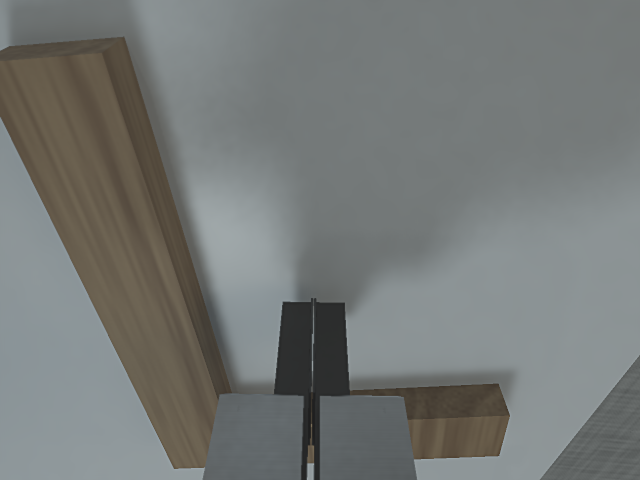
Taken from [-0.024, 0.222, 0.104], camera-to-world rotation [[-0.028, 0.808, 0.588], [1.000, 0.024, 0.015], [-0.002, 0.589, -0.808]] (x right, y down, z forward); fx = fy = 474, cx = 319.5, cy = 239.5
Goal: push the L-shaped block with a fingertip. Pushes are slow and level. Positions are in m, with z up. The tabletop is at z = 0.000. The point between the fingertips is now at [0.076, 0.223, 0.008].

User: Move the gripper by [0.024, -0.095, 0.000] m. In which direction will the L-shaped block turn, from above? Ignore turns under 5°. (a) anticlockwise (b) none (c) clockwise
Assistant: a

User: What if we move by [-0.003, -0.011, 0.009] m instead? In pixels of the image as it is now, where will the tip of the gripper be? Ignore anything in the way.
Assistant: [271, 341]

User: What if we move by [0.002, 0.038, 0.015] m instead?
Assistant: [455, 376]
